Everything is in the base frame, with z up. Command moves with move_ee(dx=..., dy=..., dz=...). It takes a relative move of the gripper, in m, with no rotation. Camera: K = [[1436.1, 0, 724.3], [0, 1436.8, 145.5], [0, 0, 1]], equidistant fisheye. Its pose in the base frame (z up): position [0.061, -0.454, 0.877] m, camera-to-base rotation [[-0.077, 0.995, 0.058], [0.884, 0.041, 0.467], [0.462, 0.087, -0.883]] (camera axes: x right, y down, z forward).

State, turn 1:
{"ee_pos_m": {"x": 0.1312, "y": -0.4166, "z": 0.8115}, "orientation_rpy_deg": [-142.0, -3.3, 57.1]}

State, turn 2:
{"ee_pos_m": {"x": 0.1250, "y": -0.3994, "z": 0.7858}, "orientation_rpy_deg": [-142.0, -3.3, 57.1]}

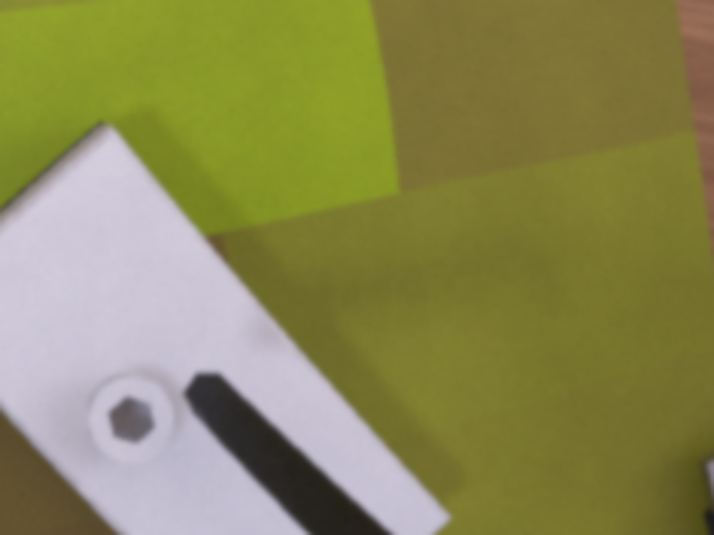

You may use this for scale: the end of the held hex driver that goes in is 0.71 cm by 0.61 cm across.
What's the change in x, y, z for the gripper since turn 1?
{"x": -0.0062, "y": 0.0172, "z": -0.0257}

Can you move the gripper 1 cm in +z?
move_ee(dx=0.0000, dy=0.0000, dz=0.0100)

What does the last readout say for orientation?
[-142.0, -3.3, 57.1]

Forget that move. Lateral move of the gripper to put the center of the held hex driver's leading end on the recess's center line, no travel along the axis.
move_ee(dx=0.0079, dy=-0.0082, dz=0.0010)
